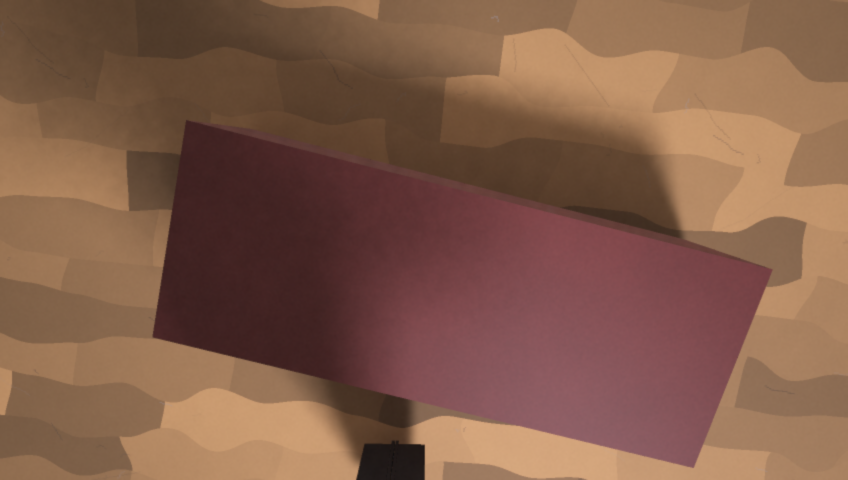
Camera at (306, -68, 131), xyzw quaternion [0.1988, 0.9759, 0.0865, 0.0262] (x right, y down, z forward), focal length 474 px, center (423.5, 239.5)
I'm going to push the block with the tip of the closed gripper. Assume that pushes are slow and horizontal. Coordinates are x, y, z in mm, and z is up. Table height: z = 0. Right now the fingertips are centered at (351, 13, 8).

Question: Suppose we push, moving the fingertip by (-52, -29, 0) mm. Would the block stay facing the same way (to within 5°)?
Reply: No.
